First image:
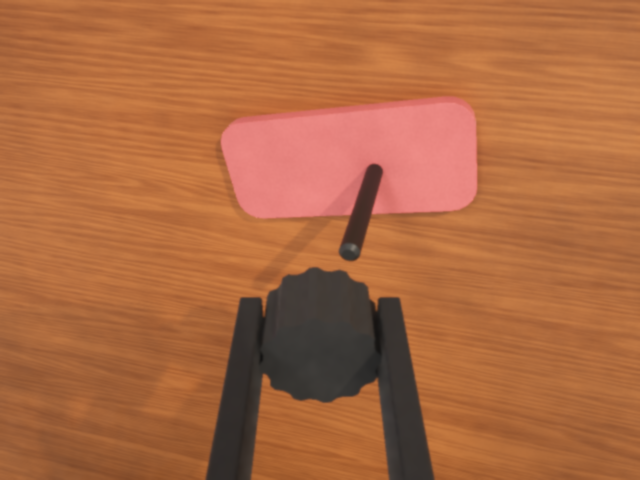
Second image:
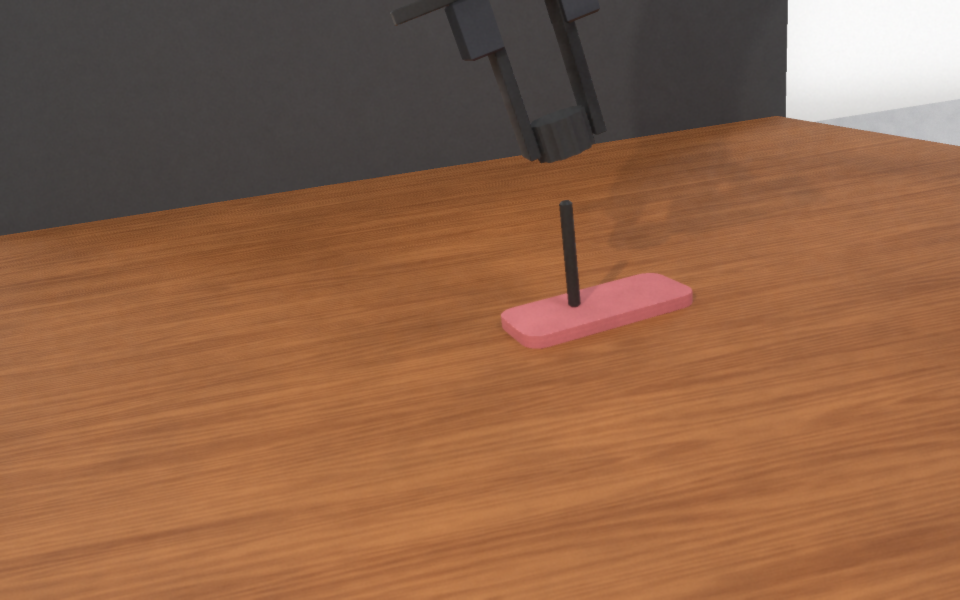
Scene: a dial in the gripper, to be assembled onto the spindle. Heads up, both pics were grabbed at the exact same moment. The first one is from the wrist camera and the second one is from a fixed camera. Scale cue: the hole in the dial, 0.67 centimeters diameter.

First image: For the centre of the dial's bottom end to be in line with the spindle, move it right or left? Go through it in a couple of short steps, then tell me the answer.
Leading end at (320, 310), spindle at (348, 255)
Gap along the axis ≈ 23.2 mm
Pushed straight on, it lands at (338, 256)
Its miss has a component of 9.4 px left
Scale that way ≈ 3.47 px/mm
Offset = 9.4 / 3.47 = 2.7 mm
So: Right
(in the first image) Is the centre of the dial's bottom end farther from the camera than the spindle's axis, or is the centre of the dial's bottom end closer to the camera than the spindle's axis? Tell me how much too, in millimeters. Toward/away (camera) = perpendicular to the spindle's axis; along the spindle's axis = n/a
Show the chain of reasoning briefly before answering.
The first image: leading end at (320, 310), spindle at (348, 255)
The second image: leading end at (566, 151), spindle at (565, 201)
Let g be the gap along the axis, d the offset away from the first image's camera, and s the offset to the right in the first image
s ≈ -2.7 mm
In the first image it looks 15.5 mm out along the axis: 0.61 g + 0.8 d + 0.01 s = 15.5
In the second image it looks 23.1 mm out along the axis: 0.97 g + 0.23 d - 0.01 s = 23.1
Solving: g = 23.4 mm, d = 1.6 mm
So: 1.6 mm farther
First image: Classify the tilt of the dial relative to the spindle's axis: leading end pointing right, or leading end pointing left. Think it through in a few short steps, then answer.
Leading end at (320, 310)
10 mm back along its center line: (320, 339)
If it were straight, that would be at (310, 338)
The difference has a component of 9.3 px right
At about 4.22 px/mm, that's 9.3 / 4.22 = 2.2 mm
Its back end leans asin(2.2 / 10) = 13° that way, so its leading end points left
So: Left
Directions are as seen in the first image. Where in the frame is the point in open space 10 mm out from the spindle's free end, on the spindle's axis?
(342, 276)
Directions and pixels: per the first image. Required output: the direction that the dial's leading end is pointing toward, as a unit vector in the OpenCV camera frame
[0.00, -0.58, 0.82]
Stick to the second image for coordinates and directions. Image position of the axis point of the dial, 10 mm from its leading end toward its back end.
(560, 131)
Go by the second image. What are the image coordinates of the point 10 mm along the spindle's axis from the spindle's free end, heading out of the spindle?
(563, 180)
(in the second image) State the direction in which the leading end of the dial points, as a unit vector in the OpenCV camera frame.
[0.34, 0.87, 0.36]
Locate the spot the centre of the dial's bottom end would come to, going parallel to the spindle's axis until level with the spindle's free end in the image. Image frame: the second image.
(570, 199)
